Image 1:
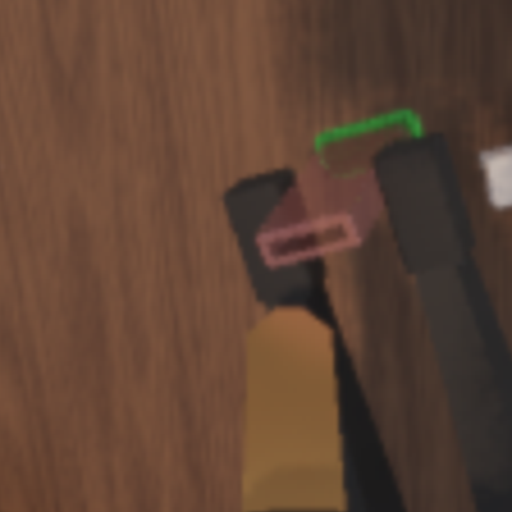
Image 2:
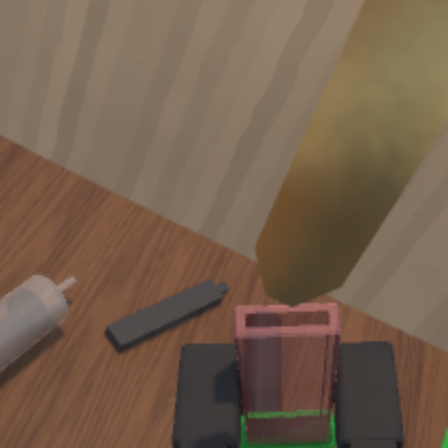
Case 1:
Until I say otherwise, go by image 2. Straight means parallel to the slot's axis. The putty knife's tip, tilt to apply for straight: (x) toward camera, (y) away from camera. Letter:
x
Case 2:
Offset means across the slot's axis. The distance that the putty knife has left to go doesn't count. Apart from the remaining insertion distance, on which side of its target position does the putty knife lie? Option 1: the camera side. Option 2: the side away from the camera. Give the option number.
1
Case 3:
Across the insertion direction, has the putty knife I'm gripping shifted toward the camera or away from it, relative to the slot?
It has shifted toward the camera.
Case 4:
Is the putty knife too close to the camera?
Yes.
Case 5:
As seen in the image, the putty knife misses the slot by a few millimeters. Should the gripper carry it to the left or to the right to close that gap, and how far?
To the right, 0.9 mm
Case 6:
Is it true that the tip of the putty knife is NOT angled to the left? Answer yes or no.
no
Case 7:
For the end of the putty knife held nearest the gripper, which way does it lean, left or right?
right
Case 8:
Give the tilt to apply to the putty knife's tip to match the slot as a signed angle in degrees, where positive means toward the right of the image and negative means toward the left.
+16.9°
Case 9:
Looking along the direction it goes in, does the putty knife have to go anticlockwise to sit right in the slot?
Yes
